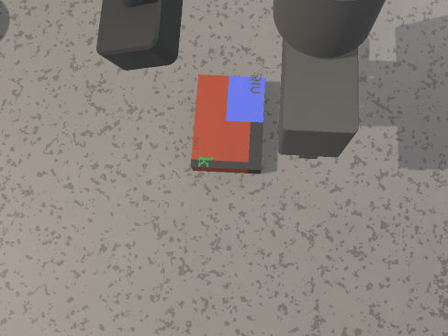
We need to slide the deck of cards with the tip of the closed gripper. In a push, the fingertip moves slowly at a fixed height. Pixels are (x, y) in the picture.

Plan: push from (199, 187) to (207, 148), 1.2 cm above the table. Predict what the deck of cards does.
It slides, and turns clockwise by about 10° (seen from above).

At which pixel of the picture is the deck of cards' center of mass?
(229, 124)
